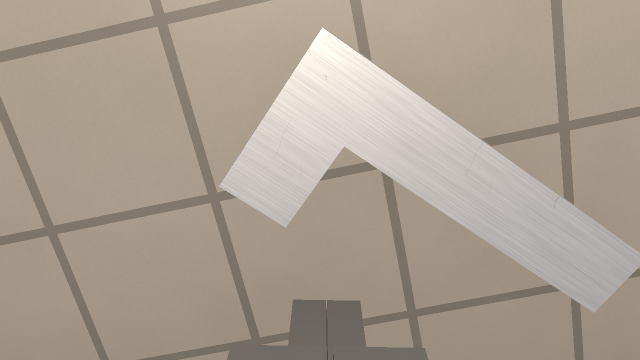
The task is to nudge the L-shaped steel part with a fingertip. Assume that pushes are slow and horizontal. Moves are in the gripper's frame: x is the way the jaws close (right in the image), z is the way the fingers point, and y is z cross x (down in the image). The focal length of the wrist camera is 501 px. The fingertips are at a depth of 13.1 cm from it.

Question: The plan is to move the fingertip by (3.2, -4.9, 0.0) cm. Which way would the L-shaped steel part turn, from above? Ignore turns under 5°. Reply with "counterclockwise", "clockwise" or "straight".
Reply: counterclockwise

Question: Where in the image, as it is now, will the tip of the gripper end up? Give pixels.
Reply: (468, 151)

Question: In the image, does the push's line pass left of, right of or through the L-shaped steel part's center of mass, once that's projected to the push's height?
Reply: Right of it
